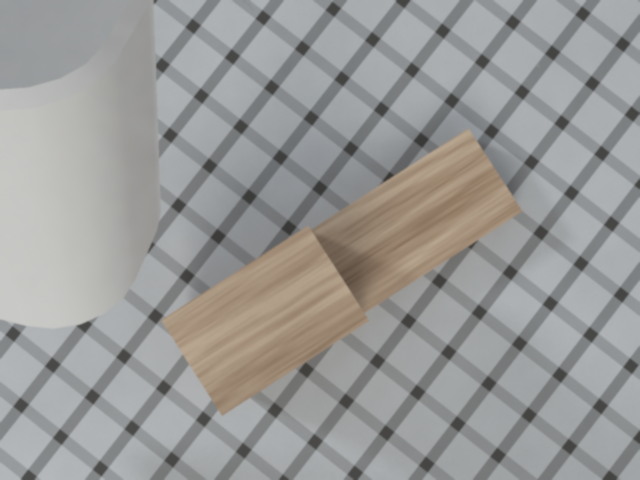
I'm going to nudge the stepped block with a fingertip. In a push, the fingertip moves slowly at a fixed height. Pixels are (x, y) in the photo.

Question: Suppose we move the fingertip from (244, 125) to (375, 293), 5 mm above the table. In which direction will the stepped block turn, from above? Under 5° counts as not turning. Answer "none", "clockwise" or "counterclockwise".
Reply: clockwise
